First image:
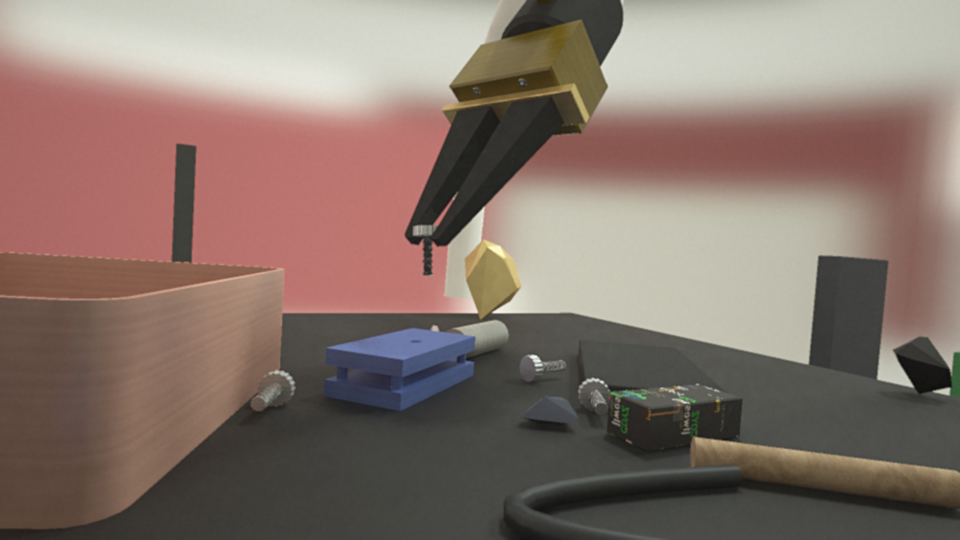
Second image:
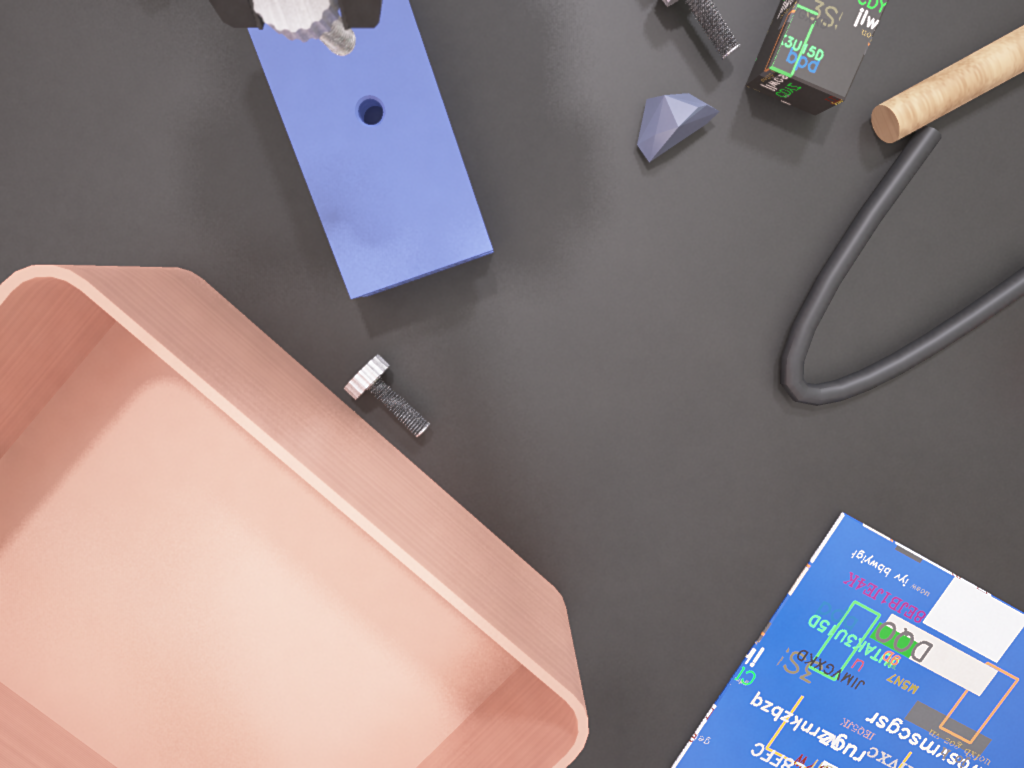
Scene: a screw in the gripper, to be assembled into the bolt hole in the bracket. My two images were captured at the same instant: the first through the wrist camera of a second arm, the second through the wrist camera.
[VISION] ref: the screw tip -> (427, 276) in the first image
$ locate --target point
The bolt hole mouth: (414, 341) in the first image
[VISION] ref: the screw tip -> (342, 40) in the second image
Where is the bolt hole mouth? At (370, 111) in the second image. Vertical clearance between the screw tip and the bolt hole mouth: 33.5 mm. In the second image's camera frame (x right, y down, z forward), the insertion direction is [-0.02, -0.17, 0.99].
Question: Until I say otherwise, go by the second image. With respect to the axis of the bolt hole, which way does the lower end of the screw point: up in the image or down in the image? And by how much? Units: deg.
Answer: 0°

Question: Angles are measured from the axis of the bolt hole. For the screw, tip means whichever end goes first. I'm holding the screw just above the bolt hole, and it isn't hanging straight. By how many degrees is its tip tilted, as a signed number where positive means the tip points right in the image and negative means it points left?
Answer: 5°

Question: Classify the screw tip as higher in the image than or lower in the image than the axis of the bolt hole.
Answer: higher

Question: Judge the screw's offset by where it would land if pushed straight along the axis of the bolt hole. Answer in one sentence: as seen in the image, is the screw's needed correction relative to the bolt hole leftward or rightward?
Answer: Its needed correction is leftward.

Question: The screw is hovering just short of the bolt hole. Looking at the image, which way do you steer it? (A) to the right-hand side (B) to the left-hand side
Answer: B
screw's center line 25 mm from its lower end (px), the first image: (427, 227)
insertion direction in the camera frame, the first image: [-0.06, 1.00, 0.04]
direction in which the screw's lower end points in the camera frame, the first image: [0.00, 1.00, -0.01]
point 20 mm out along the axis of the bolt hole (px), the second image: (352, 88)
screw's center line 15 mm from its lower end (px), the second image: (314, 10)
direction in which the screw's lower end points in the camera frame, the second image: [0.07, -0.17, 0.98]
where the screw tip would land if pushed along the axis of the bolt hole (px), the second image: (374, 88)
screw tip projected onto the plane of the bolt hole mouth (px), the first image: (423, 340)

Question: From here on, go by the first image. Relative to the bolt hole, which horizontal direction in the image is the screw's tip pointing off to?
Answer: Right
